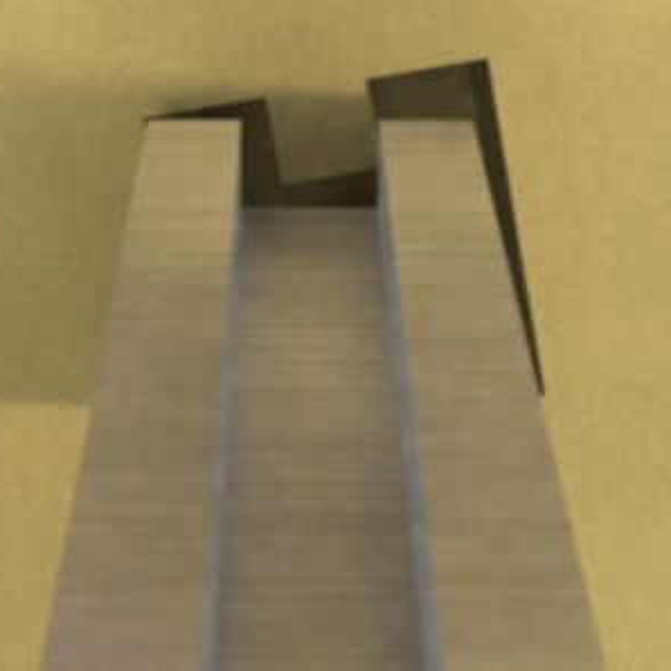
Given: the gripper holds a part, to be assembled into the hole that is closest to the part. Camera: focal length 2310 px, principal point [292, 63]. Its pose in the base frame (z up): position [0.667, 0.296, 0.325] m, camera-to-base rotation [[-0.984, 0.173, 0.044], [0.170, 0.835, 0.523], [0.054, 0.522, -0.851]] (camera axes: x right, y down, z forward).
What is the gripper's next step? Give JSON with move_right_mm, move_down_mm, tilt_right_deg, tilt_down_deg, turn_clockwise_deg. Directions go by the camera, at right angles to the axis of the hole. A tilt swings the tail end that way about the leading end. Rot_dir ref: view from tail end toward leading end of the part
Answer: {"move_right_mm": 3.0, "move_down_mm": -0.6, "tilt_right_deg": -1, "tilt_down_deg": -9, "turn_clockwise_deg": -10}
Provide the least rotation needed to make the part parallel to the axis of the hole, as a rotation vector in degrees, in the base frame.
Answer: [9, 0, 0]
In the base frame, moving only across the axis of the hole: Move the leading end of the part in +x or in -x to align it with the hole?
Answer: -x
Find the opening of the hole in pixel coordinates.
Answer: [345, 257]
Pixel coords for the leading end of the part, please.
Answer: [309, 272]
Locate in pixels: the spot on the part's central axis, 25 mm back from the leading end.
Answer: [311, 396]
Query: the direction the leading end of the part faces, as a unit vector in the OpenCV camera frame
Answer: [0.00, -0.28, 0.96]
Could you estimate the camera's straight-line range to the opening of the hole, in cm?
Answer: 19.9 cm
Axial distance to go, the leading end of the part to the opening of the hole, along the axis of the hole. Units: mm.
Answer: Can't tell exactly when looking along the axis: roughly 0 to 9 mm. A look from the side would help.
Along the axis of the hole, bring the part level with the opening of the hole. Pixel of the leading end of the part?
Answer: [310, 263]
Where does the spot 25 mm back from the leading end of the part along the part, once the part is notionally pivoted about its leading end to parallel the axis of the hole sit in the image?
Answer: [304, 345]
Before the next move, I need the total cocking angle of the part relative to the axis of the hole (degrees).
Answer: 9
